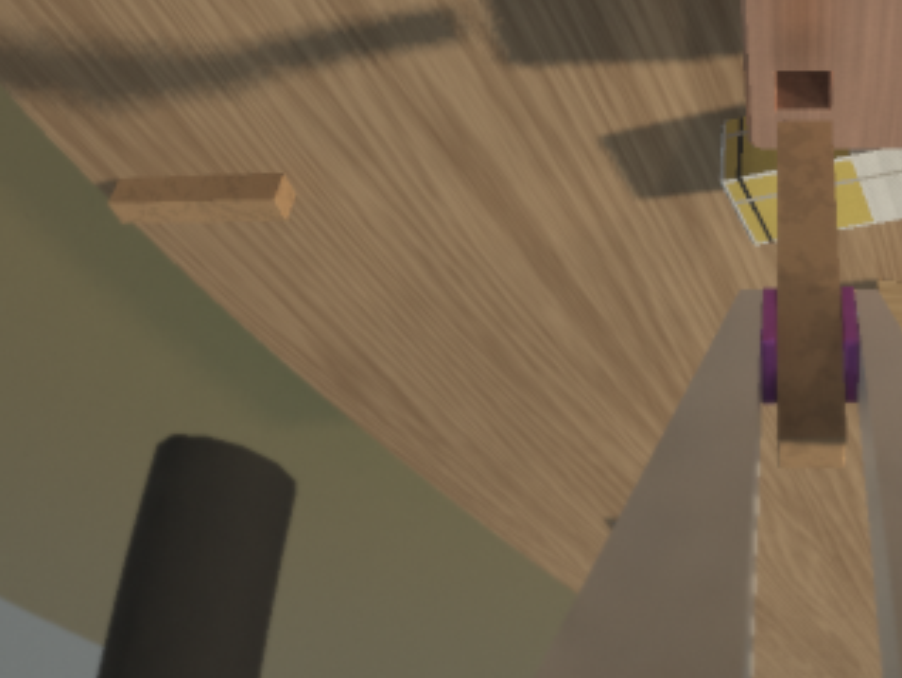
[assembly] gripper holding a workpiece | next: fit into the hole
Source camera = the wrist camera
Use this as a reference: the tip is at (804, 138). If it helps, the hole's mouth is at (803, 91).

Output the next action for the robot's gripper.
It's lined up and straight, so guide it straight in.
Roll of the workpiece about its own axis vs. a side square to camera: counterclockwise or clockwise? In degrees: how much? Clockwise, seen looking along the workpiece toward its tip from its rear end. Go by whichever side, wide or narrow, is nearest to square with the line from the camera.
1° clockwise
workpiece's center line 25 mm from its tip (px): (807, 249)
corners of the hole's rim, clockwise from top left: (775, 72), (831, 71), (829, 110), (776, 111)
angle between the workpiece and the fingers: 27°
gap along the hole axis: 12.0 mm
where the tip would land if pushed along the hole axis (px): (803, 92)
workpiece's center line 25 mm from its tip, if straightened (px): (806, 249)
